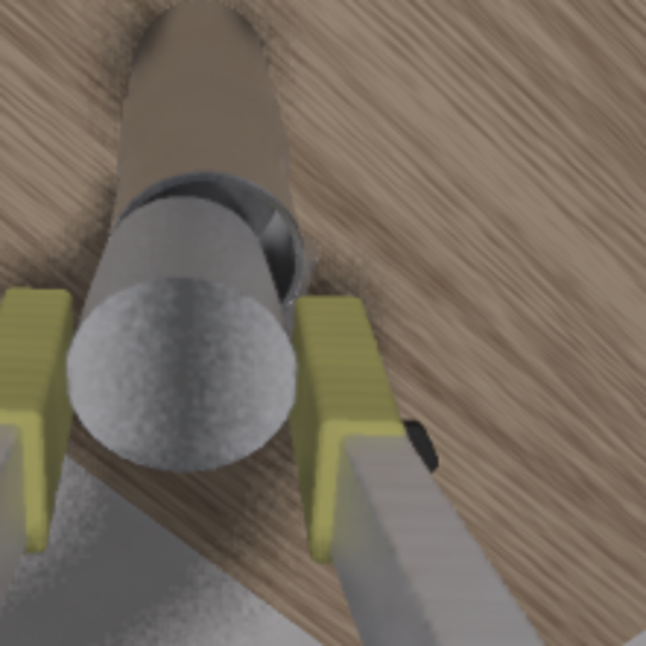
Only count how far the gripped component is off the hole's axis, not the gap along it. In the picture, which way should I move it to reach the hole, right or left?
right
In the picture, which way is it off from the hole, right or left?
left
